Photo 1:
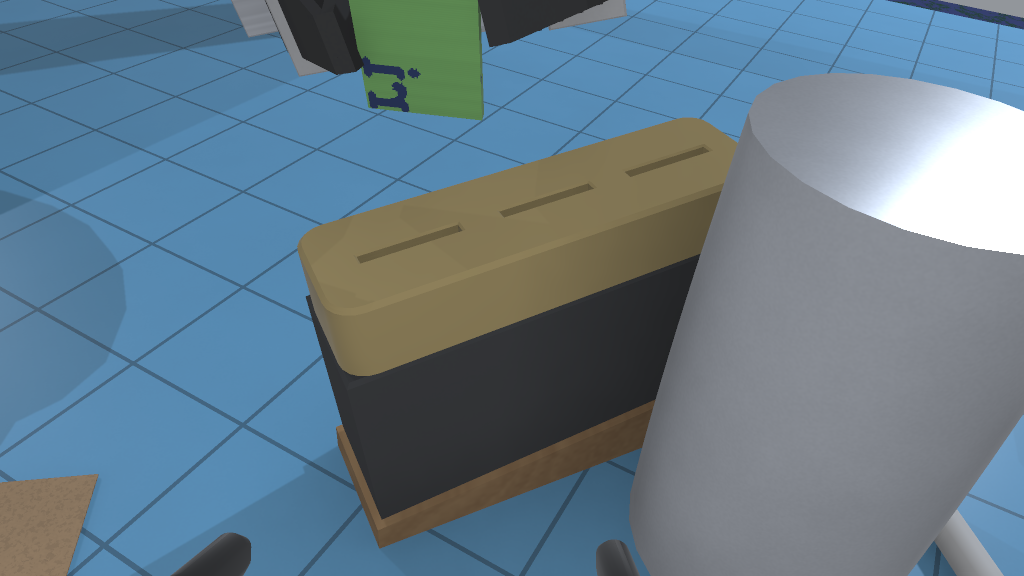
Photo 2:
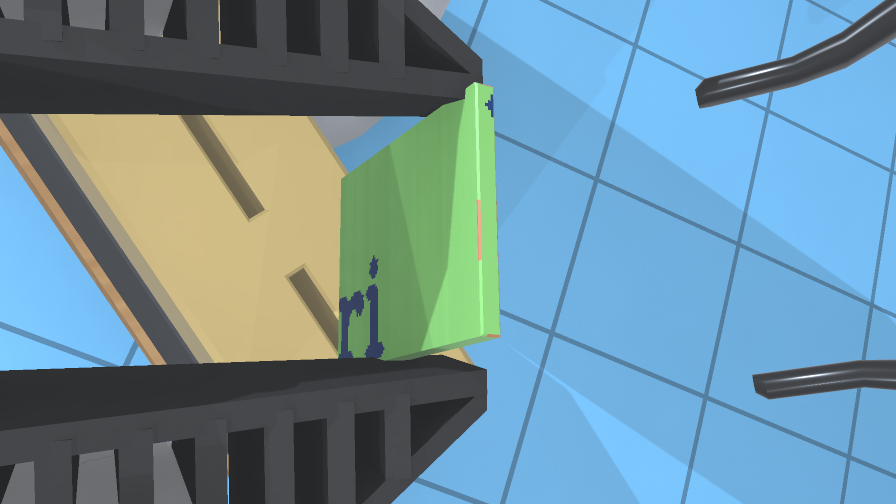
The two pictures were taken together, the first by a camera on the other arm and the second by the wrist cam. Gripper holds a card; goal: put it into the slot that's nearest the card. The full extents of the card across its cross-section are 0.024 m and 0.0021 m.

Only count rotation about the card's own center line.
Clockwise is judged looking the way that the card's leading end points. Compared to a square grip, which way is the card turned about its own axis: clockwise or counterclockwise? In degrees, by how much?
clockwise, 8°
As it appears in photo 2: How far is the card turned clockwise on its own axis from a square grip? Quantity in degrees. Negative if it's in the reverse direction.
+8
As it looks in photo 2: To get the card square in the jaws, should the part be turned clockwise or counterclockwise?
counterclockwise
